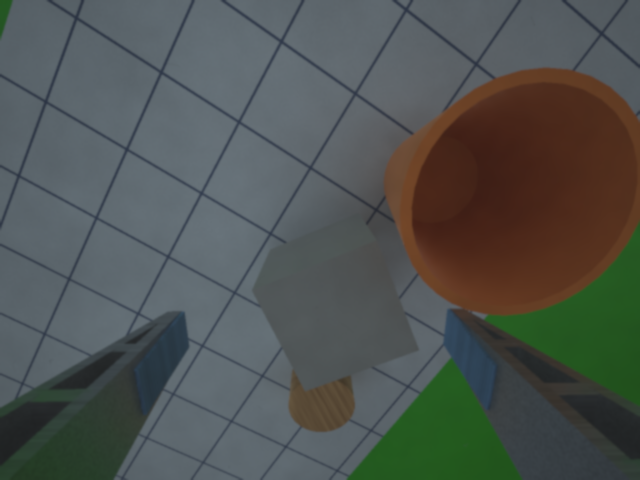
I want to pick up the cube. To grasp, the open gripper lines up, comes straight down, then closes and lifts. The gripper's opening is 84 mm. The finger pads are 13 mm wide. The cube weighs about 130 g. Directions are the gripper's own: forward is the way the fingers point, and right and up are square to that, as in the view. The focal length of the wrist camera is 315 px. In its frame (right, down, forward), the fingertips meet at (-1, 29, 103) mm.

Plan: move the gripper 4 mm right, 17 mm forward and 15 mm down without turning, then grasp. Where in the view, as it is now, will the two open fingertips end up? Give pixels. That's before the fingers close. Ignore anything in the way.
(220, 339) and (435, 336)

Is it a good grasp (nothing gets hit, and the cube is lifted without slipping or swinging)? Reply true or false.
false

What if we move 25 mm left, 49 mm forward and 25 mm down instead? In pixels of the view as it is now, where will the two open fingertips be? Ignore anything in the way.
(180, 319) and (350, 317)

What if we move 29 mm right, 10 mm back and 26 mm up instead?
(267, 262) and (574, 260)

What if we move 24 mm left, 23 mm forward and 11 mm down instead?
(153, 321) and (361, 319)

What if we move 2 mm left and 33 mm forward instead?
(212, 286) and (409, 284)
